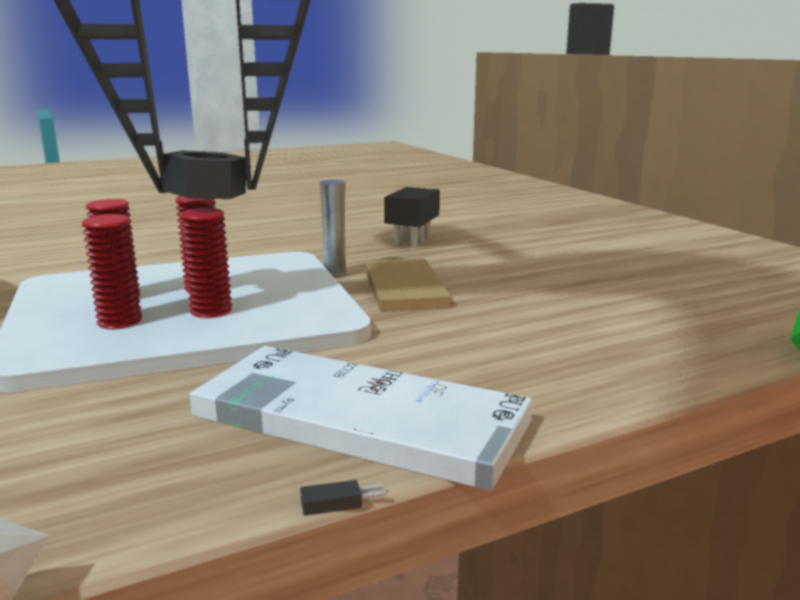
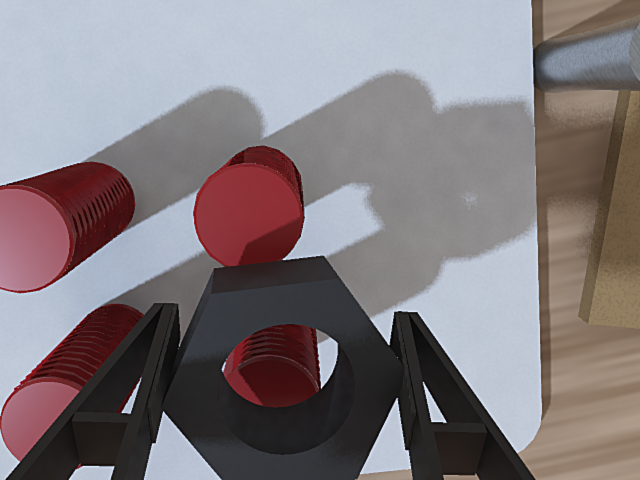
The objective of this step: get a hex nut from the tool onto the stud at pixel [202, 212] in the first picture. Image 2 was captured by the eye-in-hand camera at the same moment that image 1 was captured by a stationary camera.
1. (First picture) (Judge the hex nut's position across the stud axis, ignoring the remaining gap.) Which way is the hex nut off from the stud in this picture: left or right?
right
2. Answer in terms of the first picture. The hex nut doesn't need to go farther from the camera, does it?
No, it doesn't.
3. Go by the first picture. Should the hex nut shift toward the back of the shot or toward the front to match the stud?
Toward the front
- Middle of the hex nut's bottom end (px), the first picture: [205, 192]
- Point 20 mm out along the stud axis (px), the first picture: [198, 167]
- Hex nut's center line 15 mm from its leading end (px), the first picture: [205, 159]
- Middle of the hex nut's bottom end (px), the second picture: [279, 351]
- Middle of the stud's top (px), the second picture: [269, 406]
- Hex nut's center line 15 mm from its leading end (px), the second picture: [286, 385]
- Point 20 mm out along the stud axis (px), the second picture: [264, 462]
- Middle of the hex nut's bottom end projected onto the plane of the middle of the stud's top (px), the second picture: [279, 339]
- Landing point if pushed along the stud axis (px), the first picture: [206, 205]
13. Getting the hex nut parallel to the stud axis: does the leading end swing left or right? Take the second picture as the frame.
Right
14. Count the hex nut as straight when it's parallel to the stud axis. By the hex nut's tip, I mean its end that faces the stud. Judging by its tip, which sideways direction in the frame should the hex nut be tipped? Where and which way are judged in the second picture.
Right
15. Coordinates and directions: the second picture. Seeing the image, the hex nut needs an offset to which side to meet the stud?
The left
